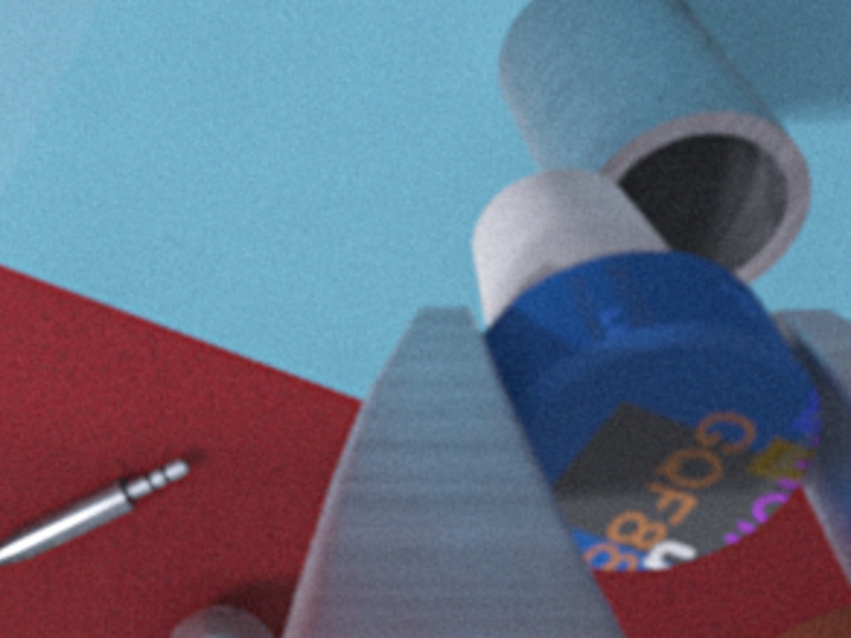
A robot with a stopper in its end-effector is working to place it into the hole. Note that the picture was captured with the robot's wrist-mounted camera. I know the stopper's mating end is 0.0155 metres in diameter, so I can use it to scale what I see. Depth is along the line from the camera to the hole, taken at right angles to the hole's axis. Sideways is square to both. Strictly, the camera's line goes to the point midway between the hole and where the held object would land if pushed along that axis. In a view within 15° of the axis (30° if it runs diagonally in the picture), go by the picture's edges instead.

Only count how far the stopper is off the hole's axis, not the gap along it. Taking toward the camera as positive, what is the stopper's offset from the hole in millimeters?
10.3 mm

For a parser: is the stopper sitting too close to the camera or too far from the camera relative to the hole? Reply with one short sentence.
It is too close to the camera.

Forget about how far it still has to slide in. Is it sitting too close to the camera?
Yes

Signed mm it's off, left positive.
10.6 mm
